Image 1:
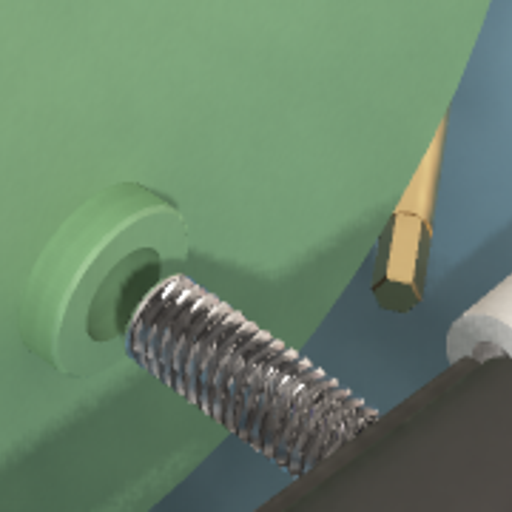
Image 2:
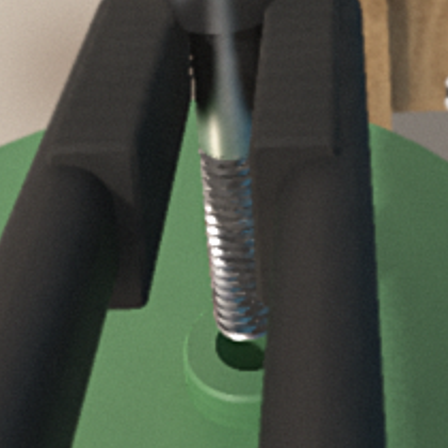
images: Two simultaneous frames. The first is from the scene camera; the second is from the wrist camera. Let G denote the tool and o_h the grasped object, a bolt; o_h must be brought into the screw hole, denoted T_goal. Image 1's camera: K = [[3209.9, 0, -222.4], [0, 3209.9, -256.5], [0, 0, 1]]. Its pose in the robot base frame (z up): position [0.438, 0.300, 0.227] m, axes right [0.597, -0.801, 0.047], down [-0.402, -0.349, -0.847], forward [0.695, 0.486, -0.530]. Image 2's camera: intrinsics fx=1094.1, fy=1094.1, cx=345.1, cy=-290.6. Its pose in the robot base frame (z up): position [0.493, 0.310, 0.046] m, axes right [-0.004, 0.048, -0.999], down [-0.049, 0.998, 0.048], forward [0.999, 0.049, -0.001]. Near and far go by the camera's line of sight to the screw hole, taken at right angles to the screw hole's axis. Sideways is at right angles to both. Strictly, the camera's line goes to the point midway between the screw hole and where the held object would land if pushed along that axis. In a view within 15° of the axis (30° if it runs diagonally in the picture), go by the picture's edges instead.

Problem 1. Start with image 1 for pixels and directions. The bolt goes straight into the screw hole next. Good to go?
Yes. It's lined up and straight, so push it straight in.

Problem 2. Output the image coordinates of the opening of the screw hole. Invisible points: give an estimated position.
(123,294)

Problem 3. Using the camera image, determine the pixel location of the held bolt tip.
(155,314)

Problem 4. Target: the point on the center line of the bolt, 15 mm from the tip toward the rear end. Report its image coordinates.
(305,421)

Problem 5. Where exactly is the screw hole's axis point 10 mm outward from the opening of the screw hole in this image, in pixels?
(221,363)

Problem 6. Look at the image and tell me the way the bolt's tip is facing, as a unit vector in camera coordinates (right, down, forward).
[-0.67, -0.42, 0.61]

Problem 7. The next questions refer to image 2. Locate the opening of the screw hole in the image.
(253,339)

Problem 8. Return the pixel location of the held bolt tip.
(250,314)

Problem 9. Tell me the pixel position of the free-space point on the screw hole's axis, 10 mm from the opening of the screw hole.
(247,263)

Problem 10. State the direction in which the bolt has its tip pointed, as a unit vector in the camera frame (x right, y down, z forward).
[0.05, 0.97, 0.24]

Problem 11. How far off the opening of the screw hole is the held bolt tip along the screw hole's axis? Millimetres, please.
3.2 mm

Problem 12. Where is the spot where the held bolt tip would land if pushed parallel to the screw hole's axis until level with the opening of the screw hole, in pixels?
(252,339)

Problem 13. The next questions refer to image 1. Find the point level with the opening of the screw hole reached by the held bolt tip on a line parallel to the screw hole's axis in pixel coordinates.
(124,292)
